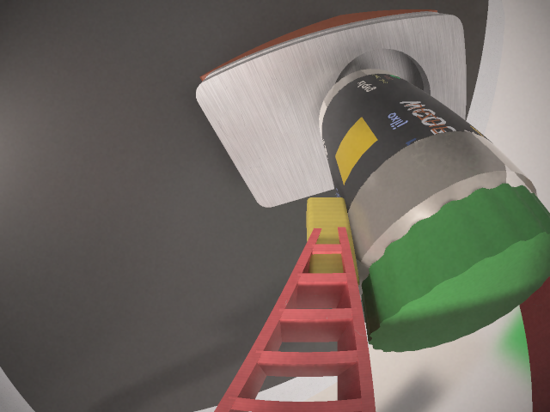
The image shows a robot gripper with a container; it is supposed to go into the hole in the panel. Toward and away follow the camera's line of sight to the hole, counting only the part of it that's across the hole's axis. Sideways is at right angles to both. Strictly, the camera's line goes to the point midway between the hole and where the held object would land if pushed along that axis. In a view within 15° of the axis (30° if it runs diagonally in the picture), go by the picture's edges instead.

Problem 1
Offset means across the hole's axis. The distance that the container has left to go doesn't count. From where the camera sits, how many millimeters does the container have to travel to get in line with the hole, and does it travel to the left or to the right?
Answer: 11.7 mm, to the right
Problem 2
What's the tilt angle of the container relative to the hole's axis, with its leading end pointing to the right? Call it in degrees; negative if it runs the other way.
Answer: 0
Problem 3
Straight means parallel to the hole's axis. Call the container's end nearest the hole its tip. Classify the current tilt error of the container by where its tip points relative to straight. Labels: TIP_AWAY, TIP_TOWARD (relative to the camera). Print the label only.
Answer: TIP_AWAY
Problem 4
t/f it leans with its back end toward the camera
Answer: true
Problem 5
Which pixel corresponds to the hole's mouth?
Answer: [384, 102]
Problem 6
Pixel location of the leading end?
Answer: [370, 119]
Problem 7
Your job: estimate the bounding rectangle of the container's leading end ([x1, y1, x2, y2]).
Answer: [322, 72, 414, 161]
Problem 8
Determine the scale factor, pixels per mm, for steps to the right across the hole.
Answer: 1.8
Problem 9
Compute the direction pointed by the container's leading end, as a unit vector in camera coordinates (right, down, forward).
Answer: [0.04, -0.66, 0.75]
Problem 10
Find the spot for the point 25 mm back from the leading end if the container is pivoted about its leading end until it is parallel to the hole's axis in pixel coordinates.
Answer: [390, 145]
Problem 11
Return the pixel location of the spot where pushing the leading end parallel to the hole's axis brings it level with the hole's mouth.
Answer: [366, 114]
